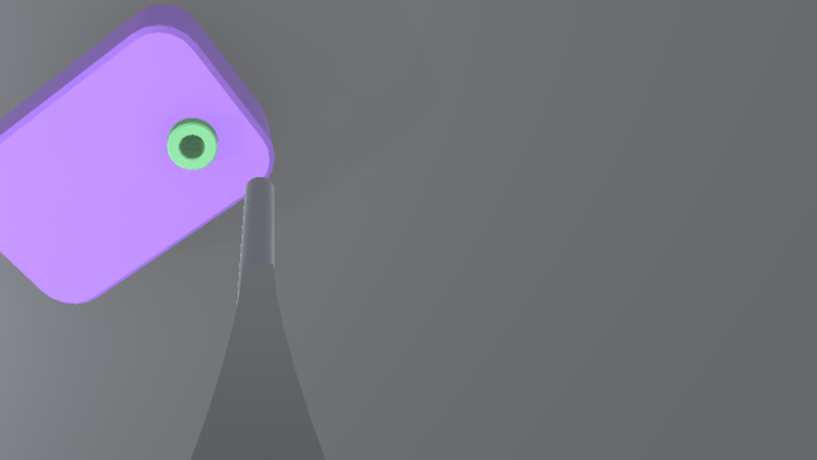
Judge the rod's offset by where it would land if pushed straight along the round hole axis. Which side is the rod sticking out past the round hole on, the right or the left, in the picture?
right
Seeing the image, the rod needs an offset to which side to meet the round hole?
The left
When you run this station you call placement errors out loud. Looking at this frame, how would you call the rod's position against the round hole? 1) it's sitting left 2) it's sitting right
2
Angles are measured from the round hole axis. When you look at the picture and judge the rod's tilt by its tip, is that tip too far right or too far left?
The tip is too far right.
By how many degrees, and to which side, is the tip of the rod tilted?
5° to the right
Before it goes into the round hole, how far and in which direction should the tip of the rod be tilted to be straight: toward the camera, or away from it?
2° away from the camera
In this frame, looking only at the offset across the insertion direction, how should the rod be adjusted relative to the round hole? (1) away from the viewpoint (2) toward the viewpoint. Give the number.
1
